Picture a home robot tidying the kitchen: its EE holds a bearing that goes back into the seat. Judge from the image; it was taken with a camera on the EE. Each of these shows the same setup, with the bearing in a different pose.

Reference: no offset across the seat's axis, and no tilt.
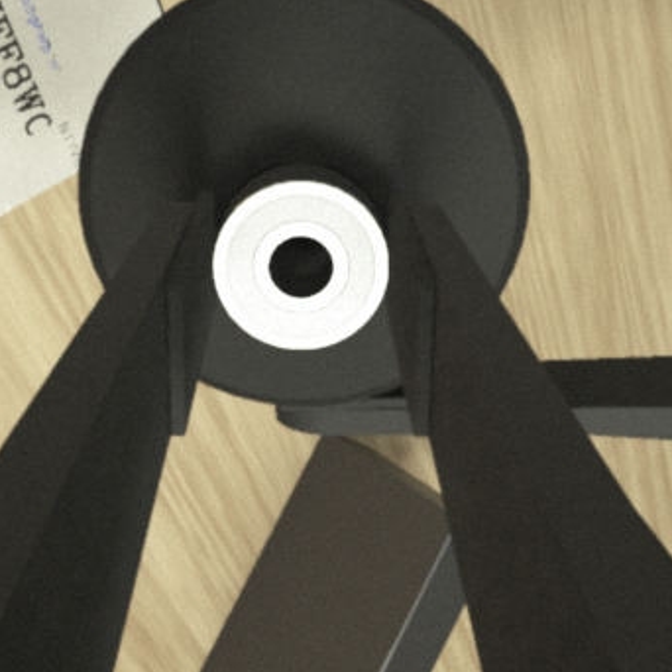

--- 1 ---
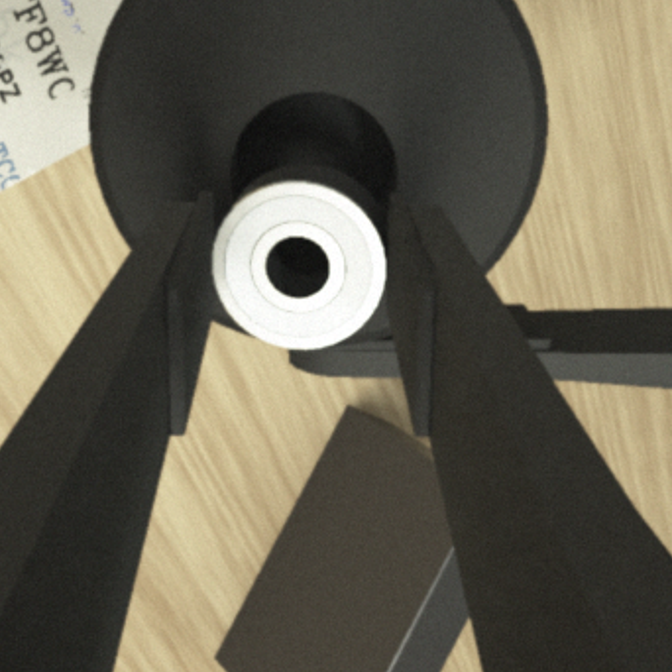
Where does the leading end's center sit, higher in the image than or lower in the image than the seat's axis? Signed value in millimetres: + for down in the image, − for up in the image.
10.2
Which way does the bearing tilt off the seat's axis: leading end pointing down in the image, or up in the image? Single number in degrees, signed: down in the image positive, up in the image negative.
0
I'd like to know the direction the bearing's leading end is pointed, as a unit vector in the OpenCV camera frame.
[0.11, -0.28, 0.95]

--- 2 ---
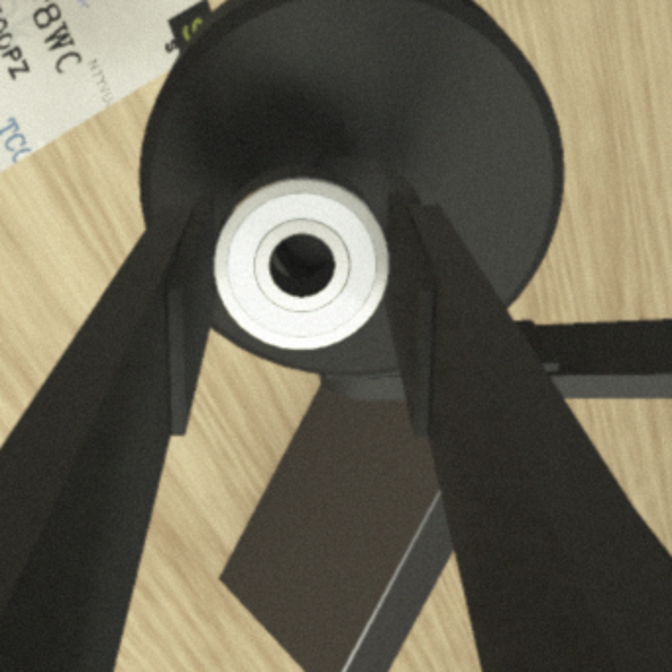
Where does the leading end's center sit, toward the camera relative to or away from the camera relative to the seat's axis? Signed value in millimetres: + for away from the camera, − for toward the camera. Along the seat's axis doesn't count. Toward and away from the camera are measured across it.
-3.1
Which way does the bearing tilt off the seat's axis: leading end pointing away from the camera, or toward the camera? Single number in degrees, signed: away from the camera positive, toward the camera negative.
9
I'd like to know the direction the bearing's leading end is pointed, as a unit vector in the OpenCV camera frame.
[-0.04, -0.23, 0.97]

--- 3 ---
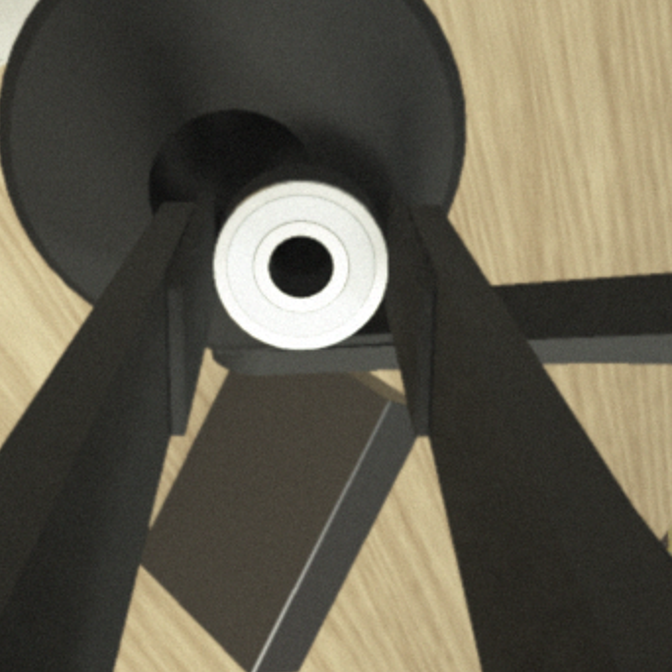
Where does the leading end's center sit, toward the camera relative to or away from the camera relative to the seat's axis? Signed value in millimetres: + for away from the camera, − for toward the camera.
9.1
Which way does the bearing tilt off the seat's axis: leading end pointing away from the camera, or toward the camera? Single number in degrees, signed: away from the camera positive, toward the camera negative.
8
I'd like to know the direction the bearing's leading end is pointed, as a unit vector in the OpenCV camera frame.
[-0.01, -0.27, 0.96]

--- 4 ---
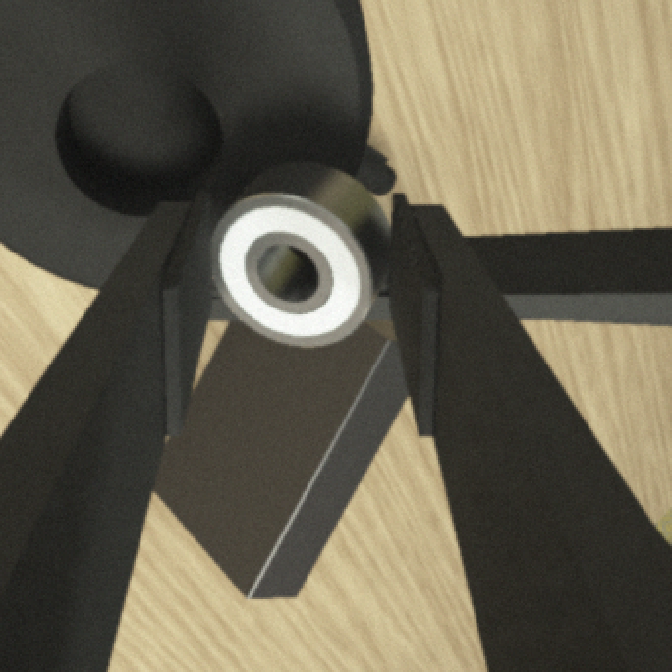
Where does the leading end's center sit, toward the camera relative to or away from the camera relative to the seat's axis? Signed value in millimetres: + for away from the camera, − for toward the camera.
8.0
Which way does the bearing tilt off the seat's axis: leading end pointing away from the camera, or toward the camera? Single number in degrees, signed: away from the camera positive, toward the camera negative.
-6
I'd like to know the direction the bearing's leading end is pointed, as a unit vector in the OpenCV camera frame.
[0.34, -0.46, 0.82]
